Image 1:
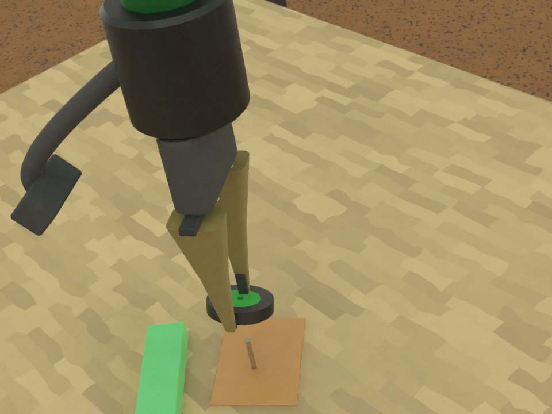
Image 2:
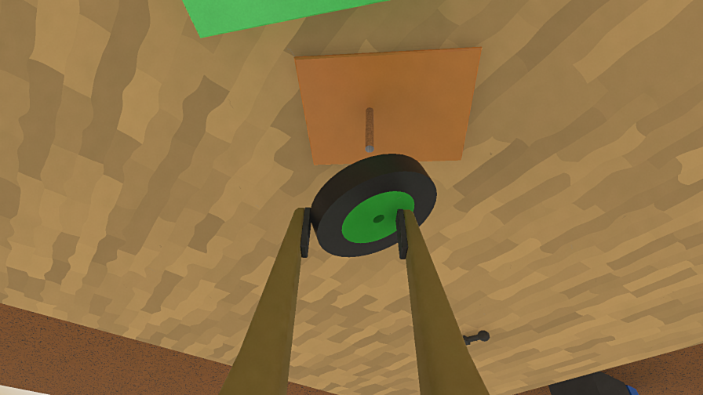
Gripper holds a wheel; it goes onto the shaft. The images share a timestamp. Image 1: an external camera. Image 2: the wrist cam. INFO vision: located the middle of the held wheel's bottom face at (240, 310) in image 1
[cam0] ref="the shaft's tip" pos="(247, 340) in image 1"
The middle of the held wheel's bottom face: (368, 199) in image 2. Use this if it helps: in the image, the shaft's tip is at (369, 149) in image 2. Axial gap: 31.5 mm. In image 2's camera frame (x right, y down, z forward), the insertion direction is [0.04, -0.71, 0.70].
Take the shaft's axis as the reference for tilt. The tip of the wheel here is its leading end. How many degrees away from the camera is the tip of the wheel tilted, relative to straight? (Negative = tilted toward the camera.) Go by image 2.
-6°
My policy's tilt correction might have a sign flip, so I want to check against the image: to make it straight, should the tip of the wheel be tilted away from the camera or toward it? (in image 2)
The tip should be tilted away from the camera.
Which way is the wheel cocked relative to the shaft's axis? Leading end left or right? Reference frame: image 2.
left
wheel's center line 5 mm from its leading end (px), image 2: (373, 209)
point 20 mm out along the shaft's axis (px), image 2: (369, 179)
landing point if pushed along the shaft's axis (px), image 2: (369, 149)
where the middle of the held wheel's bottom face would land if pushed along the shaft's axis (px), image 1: (247, 340)
